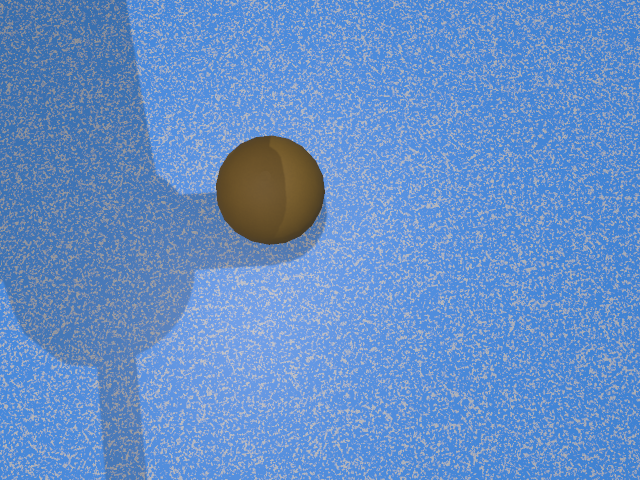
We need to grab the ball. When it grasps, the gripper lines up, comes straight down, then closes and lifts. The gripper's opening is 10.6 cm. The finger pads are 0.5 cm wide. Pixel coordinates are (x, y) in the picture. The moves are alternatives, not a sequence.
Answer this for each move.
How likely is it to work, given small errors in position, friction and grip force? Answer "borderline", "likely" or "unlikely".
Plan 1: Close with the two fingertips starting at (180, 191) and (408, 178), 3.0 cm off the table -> likely
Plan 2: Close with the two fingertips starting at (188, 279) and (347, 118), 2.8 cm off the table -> likely
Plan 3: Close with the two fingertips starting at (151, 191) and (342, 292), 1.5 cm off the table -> unlikely
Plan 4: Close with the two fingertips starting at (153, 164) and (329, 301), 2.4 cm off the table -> unlikely
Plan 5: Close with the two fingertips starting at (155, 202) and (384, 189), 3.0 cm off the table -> likely
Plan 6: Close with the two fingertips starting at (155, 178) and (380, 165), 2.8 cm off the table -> likely
